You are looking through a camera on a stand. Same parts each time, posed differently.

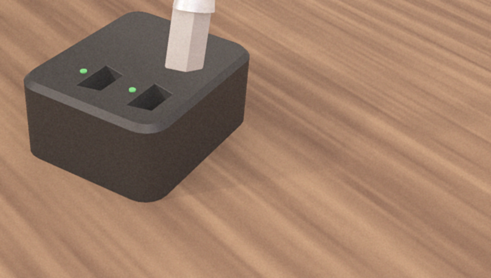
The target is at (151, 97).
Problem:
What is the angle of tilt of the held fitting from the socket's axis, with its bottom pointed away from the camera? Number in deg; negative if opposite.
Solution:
-19
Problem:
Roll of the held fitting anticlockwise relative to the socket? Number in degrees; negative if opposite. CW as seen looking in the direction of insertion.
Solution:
0
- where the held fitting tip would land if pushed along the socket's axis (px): (184, 99)

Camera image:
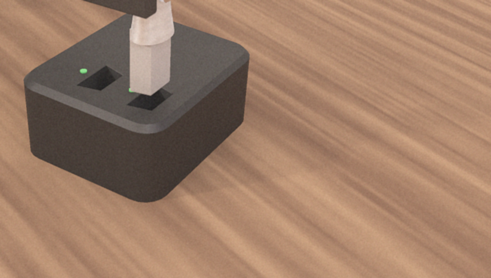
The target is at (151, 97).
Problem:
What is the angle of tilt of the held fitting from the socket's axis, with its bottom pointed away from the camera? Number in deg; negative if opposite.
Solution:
0
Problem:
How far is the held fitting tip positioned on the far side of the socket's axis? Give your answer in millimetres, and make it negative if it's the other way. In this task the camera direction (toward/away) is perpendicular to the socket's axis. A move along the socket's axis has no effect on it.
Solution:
0
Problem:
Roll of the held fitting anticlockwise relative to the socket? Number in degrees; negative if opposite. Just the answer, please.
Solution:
0
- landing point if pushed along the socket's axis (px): (151, 97)

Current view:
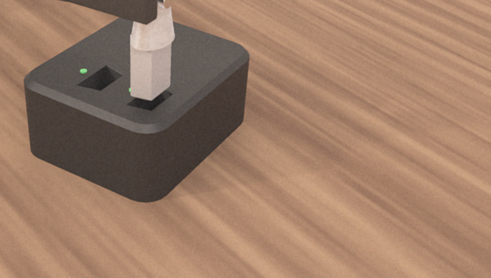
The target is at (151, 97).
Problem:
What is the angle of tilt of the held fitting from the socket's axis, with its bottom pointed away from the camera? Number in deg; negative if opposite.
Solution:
0
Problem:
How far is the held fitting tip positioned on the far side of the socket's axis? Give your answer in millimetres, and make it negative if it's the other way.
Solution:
0
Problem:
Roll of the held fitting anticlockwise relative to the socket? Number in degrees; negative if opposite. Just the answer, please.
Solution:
0
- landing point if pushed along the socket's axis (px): (151, 98)

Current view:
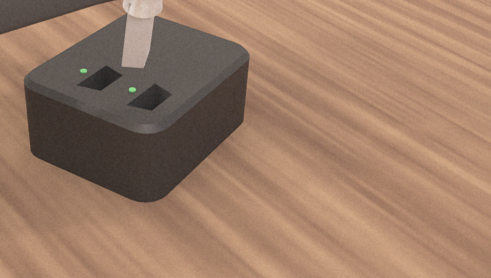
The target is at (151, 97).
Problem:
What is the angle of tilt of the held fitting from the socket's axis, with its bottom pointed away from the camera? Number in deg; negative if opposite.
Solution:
1
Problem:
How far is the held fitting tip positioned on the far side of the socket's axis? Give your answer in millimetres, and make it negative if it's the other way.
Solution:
3
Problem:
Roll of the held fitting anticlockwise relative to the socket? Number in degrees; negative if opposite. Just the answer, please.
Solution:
25
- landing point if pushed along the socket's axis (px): (136, 91)

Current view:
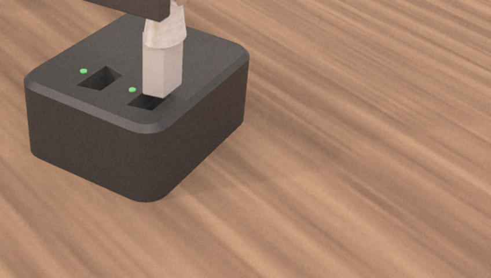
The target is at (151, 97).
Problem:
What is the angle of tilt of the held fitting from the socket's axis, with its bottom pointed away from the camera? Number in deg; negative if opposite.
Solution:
0
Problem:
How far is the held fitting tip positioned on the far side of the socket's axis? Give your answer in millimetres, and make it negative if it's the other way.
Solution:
1
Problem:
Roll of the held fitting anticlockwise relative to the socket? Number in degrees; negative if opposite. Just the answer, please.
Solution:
0
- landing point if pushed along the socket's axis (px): (163, 96)

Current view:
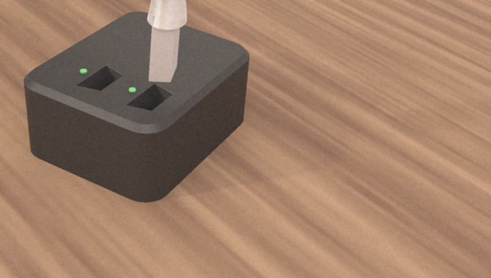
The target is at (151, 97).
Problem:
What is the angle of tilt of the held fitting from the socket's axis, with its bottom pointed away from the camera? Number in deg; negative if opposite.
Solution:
-4
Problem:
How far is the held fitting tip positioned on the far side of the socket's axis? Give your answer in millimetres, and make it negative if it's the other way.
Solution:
0
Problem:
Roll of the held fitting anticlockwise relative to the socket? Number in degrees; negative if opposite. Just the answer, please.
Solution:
23
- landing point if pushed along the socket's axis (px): (162, 98)
